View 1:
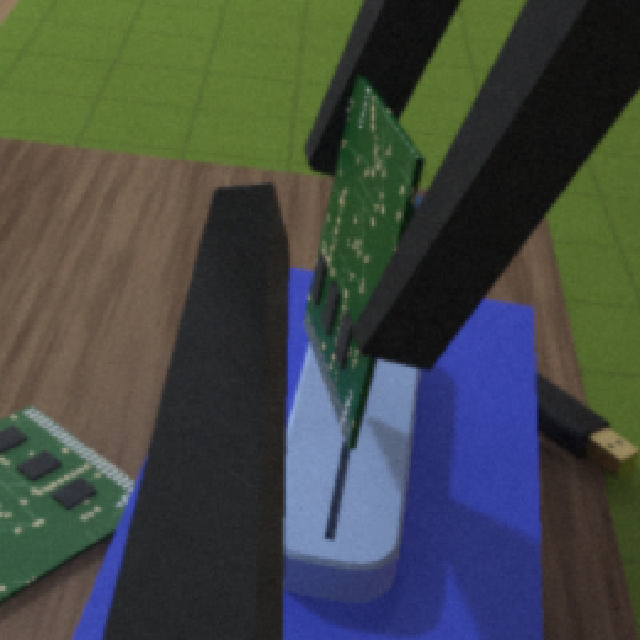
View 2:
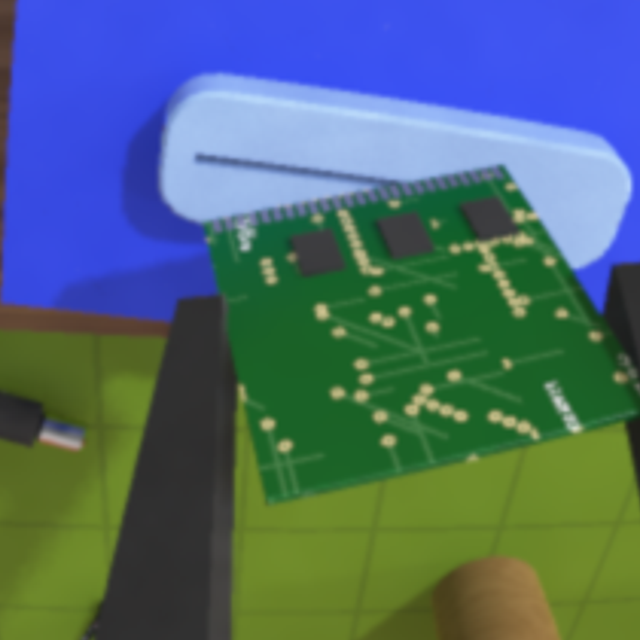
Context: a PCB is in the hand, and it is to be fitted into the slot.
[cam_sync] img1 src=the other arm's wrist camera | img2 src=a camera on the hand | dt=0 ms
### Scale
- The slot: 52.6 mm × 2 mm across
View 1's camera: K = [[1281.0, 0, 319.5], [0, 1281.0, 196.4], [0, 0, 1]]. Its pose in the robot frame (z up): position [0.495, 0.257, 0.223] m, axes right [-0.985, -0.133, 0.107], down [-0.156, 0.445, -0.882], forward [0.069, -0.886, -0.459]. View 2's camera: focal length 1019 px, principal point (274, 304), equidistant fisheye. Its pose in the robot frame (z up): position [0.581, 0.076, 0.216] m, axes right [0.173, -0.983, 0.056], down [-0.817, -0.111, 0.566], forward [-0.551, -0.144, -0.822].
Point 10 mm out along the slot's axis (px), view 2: (341, 202)
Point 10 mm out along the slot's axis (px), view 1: (350, 417)

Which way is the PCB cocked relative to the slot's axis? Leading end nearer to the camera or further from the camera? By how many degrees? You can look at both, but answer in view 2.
Nearer, 7°
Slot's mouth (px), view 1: (345, 455)

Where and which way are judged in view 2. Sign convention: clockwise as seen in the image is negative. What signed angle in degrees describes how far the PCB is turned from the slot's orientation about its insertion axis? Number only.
17

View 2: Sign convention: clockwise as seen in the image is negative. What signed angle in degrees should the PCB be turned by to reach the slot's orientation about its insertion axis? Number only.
-17
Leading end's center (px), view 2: (356, 194)
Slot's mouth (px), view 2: (335, 176)
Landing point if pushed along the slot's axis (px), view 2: (344, 148)

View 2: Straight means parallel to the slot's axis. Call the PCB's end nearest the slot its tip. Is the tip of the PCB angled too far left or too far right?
Too far left

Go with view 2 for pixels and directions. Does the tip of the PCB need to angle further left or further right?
Further right
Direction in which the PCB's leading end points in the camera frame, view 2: [-0.18, -0.63, 0.75]

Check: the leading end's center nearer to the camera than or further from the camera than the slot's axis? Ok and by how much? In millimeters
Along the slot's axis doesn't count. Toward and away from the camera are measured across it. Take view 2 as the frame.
Nearer, 5.3 mm

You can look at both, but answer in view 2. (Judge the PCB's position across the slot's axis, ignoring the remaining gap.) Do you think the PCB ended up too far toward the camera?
Yes
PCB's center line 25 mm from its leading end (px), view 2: (398, 287)
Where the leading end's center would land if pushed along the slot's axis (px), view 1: (317, 449)
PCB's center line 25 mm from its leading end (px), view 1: (351, 271)
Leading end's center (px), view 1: (326, 381)

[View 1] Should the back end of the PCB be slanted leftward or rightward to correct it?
It should be slanted leftward.

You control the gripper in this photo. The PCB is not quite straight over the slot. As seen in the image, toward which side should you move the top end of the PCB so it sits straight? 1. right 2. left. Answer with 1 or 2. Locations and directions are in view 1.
2
